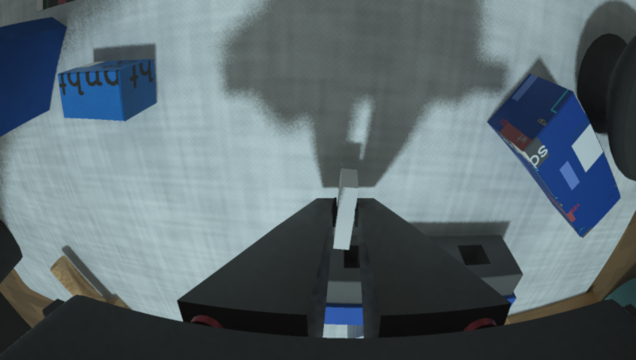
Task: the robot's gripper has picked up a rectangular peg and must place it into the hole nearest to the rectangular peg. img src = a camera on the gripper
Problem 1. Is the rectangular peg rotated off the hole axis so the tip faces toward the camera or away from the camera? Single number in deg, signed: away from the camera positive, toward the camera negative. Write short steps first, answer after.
Tip at (341,237)
30 mm back along its center line: (349,179)
If it were straight, that would be at (344,178)
The difference has a component of 0.0 px away from the camera
At about 1.26 px/mm, that's 0.0 / 1.26 = 0.0 mm
Its tail end leans asin(0.0 / 30) = 0° that way
Answer: 0
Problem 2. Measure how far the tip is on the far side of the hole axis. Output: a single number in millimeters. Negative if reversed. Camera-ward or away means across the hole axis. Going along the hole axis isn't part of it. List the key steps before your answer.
Tip at (341,237), hole at (351,256)
Gap along the axis ≈ 13.1 mm
Pushed straight in, it lands at (340,258)
Its miss has a component of 3.7 px toward the camera
Scale that way ≈ 1.46 px/mm
Offset = 3.7 / 1.46 = 2.5 mm
Answer: -2.5
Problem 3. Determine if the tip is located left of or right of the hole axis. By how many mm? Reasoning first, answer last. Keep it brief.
Tip at (341,237), hole at (351,256)
Gap along the axis ≈ 13.1 mm
Pushed straight in, it lands at (340,258)
Its miss has a component of 11.3 px left
Scale that way ≈ 2.11 px/mm
Offset = 11.3 / 2.11 = 5.4 mm
Answer: 5.4 mm left
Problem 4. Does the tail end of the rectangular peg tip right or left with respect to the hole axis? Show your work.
Tip at (341,237)
30 mm back along its center line: (349,179)
If it were straight, that would be at (344,178)
The difference has a component of 4.9 px right
At about 2.58 px/mm, that's 4.9 / 2.58 = 1.9 mm
Its tail end leans asin(1.9 / 30) = 4° that way, so its tip points left
Answer: Right
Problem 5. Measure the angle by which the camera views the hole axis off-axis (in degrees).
46
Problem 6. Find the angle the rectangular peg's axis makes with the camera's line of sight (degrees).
49
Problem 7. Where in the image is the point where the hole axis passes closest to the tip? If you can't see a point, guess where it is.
(353,235)
